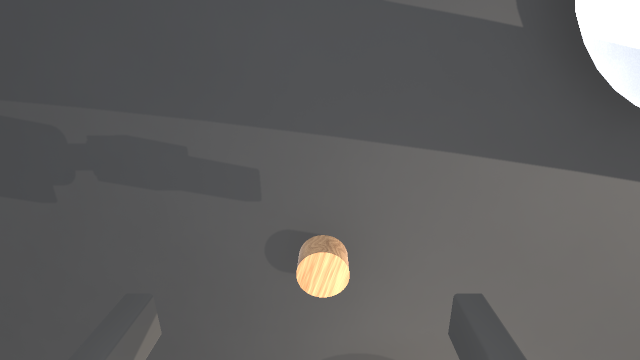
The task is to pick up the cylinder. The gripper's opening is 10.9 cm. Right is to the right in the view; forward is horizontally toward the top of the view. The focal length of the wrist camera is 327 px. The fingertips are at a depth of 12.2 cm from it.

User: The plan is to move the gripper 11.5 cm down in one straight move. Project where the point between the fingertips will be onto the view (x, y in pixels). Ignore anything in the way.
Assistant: [314, 196]

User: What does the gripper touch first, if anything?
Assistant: The table

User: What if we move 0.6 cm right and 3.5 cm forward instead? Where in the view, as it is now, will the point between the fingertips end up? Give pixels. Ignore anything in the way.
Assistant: [318, 229]

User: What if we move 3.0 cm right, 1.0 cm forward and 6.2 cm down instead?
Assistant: [365, 216]

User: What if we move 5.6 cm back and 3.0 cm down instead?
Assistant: [308, 358]

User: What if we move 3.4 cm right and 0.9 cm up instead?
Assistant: [398, 334]

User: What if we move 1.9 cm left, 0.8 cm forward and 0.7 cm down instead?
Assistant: [253, 282]

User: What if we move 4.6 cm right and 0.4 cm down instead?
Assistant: [423, 309]

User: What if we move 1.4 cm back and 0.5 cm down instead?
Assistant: [304, 333]
